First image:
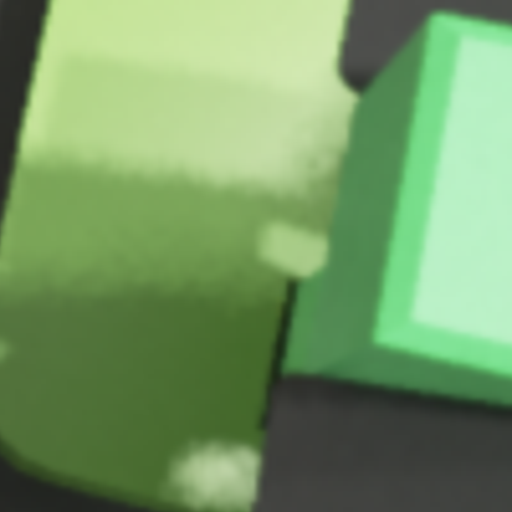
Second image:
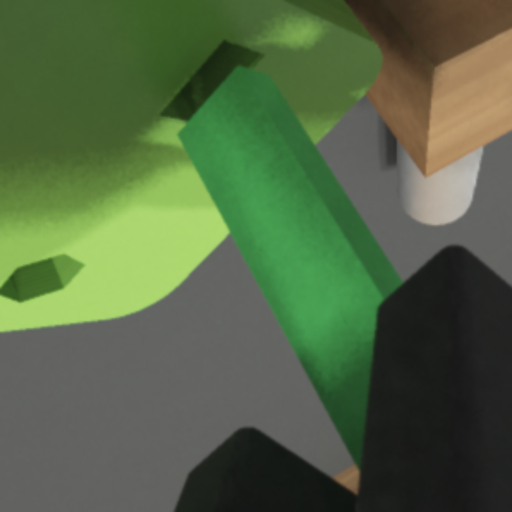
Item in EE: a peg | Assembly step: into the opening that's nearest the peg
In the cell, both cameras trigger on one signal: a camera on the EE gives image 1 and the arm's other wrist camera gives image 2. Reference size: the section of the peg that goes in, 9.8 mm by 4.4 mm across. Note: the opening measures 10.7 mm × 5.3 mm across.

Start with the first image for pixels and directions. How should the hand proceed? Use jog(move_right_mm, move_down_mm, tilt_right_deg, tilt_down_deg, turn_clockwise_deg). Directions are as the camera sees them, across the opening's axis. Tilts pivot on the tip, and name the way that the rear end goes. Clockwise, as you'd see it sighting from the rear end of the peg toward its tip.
jog(0.0, -0.1, 0, 0, 0)
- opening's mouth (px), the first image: (314, 362)
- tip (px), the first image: (320, 360)
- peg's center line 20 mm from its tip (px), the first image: (379, 329)
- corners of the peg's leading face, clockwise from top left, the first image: (299, 282), (368, 298), (342, 440), (273, 423)
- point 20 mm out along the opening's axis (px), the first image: (370, 332)
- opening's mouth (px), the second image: (211, 86)
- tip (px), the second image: (223, 104)
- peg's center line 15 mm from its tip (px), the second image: (294, 223)
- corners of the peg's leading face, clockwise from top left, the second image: (238, 65), (269, 75), (210, 140), (176, 134)
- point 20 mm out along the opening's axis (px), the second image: (305, 244)
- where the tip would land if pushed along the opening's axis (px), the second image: (212, 85)
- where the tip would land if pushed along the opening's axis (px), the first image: (314, 364)
